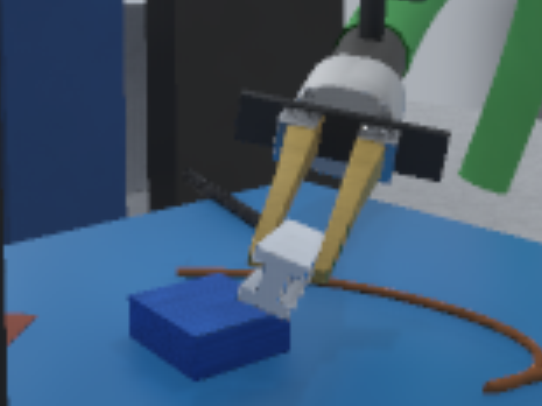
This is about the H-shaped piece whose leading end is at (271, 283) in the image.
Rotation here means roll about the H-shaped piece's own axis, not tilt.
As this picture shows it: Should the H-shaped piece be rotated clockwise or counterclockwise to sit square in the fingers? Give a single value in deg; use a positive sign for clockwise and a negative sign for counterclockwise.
-10.3

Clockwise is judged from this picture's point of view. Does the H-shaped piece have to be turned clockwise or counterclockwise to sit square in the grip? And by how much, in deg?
Counterclockwise, 10.3°

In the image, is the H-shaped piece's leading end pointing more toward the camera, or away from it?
Toward
